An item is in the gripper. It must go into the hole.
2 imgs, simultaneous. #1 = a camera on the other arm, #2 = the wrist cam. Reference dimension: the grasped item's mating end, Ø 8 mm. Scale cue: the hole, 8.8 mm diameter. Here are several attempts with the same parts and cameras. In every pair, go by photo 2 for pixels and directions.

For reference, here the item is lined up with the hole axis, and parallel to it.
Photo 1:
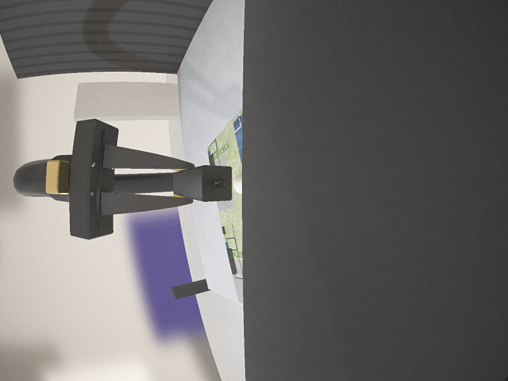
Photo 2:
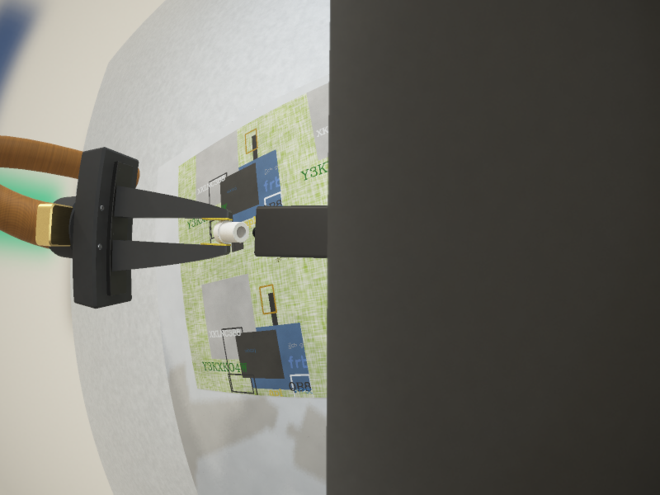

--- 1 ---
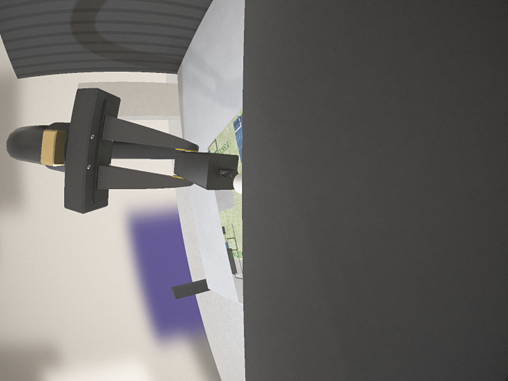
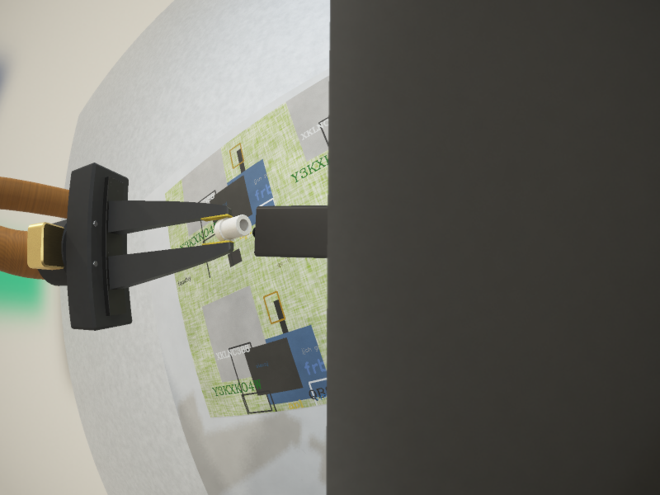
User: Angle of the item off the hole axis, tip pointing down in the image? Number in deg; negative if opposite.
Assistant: -9

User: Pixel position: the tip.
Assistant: (256, 232)

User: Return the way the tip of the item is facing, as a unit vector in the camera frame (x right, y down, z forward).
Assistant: [-0.82, -0.02, 0.57]

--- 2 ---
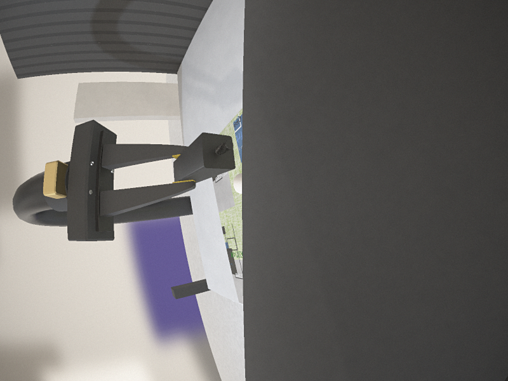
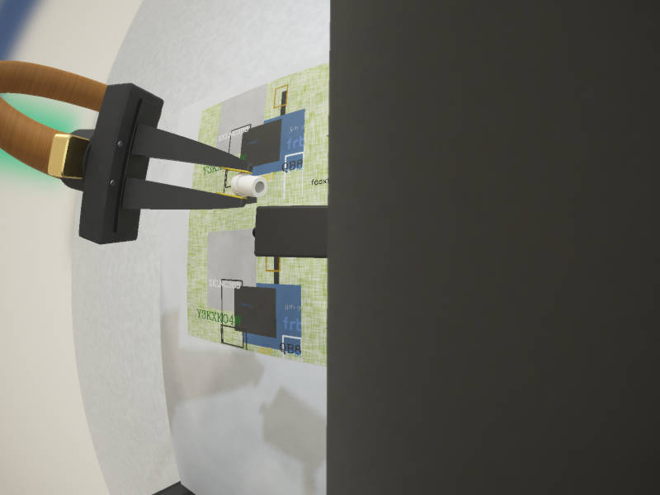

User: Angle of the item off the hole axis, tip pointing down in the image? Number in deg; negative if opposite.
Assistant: 12

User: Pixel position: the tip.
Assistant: (256, 232)

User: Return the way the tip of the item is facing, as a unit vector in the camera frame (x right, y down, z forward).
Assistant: [-0.82, -0.02, 0.57]

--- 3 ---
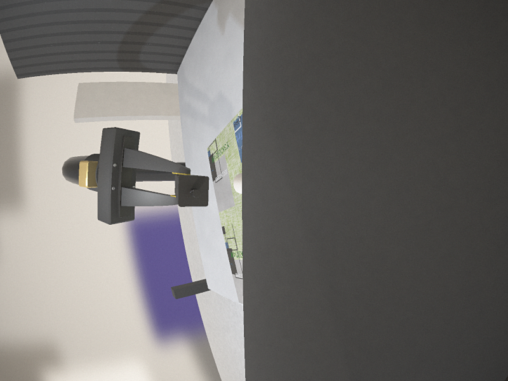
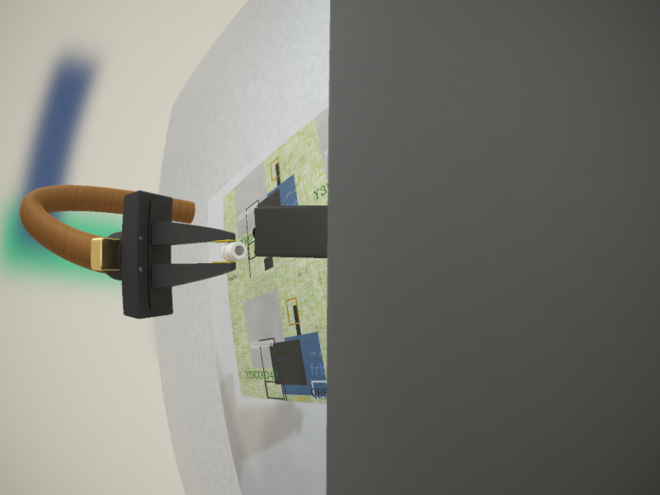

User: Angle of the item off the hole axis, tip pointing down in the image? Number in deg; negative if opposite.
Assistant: -8

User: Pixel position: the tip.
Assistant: (256, 232)

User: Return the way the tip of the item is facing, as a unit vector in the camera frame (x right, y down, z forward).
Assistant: [-0.82, -0.02, 0.57]

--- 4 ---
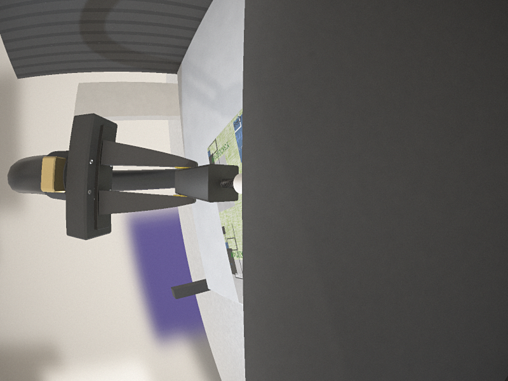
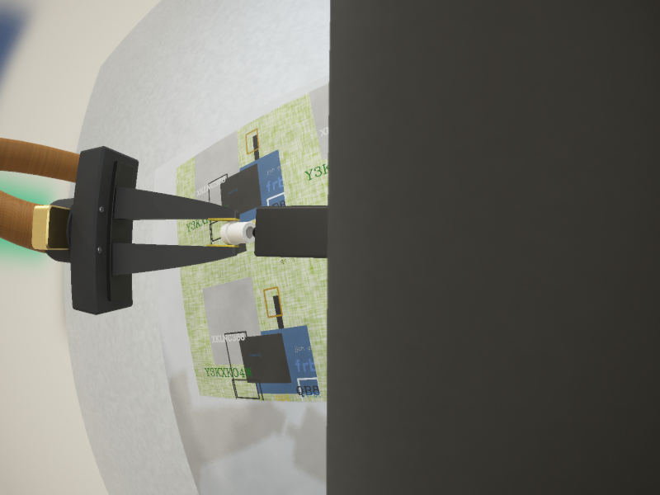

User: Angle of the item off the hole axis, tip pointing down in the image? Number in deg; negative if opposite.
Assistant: -1

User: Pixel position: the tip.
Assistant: (256, 232)

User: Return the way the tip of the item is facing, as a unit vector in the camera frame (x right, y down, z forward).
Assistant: [-0.82, -0.02, 0.57]
